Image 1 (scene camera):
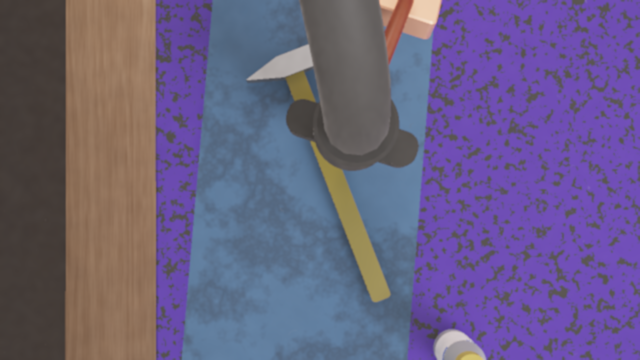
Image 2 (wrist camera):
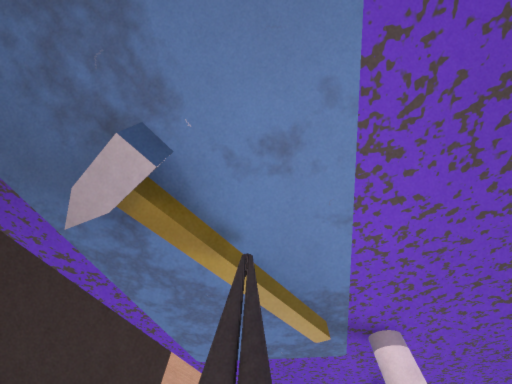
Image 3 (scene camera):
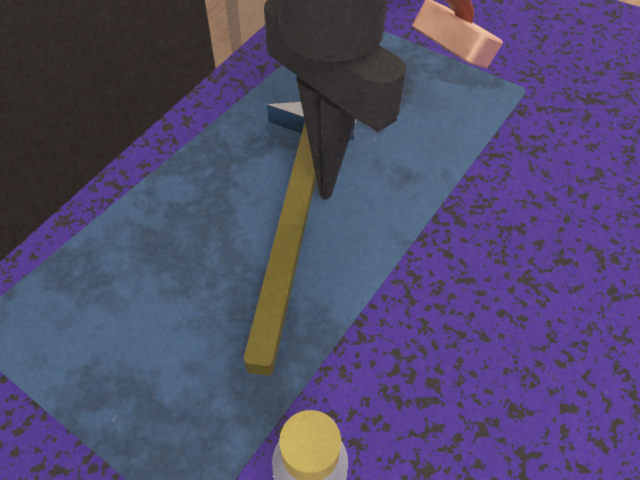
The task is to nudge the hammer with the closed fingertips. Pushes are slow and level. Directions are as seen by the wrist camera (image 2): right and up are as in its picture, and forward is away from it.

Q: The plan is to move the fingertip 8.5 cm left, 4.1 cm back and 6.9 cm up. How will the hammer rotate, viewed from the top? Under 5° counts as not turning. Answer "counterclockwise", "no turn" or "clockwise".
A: counterclockwise
